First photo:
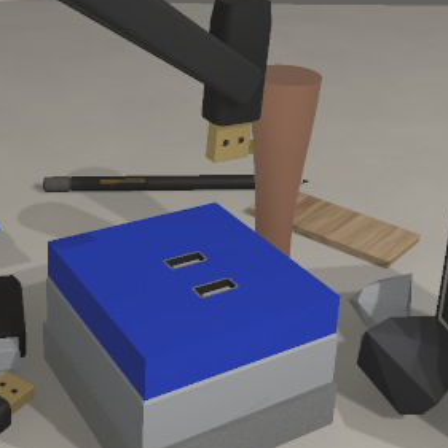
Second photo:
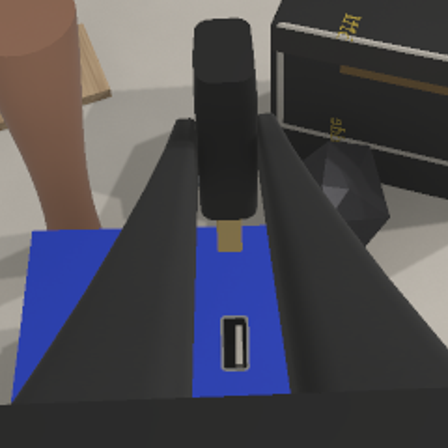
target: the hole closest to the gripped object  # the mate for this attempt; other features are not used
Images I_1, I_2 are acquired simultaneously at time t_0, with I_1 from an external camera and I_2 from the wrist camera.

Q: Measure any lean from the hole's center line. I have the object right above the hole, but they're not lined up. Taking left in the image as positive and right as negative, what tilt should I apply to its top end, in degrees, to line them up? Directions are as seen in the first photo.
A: 2°
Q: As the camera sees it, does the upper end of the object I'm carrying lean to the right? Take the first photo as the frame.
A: Yes
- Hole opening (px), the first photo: (215, 287)
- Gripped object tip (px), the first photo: (226, 157)
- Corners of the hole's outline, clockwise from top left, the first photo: (193, 288), (228, 278), (237, 286), (202, 296)
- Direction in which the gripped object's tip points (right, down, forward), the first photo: [-0.08, 0.95, 0.32]
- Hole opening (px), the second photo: (234, 342)
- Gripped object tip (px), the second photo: (228, 226)
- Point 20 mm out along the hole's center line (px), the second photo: (231, 295)
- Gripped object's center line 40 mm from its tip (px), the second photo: (224, 76)
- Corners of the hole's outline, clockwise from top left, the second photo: (223, 318), (245, 317), (246, 368), (223, 368)
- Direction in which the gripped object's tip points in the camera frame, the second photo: [0.09, 0.64, 0.76]
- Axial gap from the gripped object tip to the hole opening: 42.8 mm
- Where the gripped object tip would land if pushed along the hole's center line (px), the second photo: (235, 337)
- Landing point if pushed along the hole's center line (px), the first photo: (218, 286)
